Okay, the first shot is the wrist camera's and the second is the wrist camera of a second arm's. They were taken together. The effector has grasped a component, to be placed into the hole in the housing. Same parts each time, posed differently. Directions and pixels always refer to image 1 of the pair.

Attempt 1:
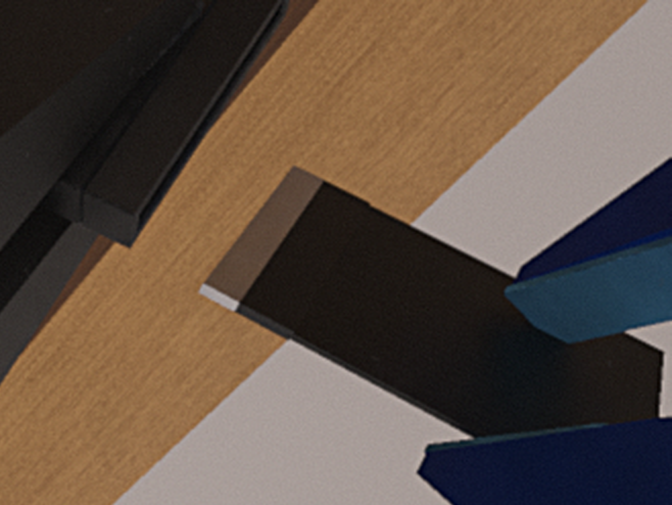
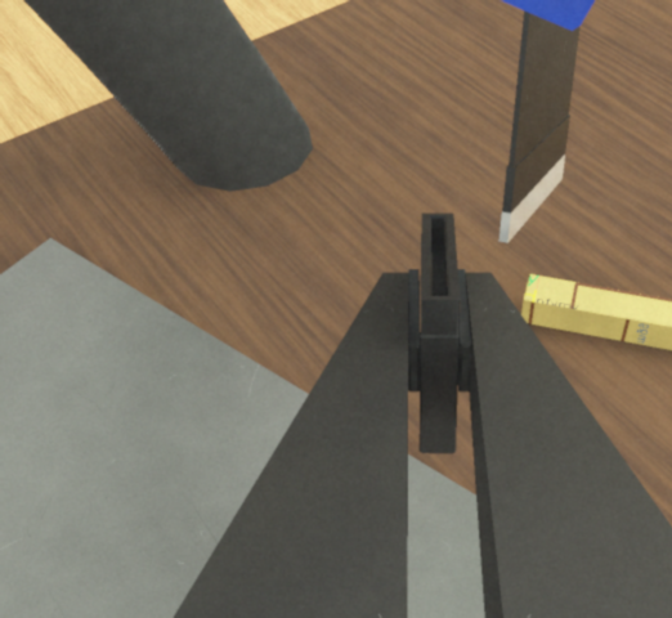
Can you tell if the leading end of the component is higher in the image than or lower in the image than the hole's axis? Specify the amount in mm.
Lower, 8 mm
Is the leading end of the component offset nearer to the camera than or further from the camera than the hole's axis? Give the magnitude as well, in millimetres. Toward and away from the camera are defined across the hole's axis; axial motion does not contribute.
Further, 10 mm
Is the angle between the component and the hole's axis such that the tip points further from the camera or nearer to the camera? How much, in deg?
Nearer, 1.4°
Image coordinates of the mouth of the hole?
[216, 107]
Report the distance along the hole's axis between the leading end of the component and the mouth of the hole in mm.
7 mm

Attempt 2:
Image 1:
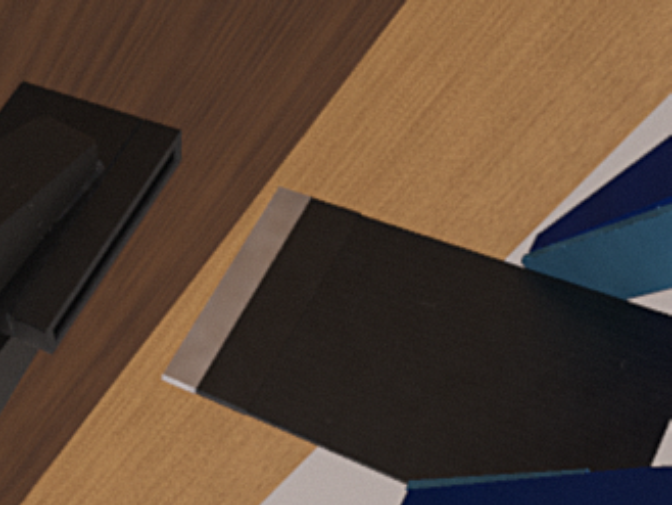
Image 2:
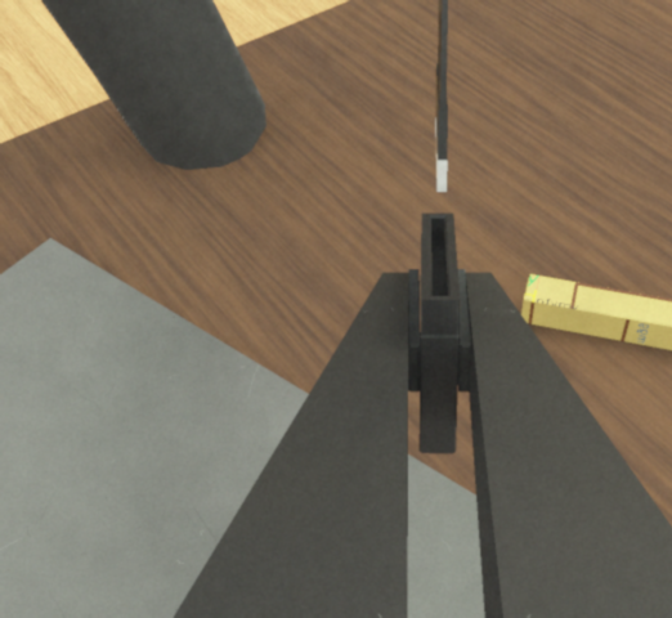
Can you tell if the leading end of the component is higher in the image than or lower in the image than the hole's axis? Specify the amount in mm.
0 mm
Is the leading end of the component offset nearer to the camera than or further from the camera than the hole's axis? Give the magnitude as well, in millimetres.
0 mm
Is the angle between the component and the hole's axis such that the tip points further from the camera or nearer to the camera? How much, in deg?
0.0°
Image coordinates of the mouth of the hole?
[117, 240]
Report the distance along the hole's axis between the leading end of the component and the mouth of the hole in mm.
14 mm
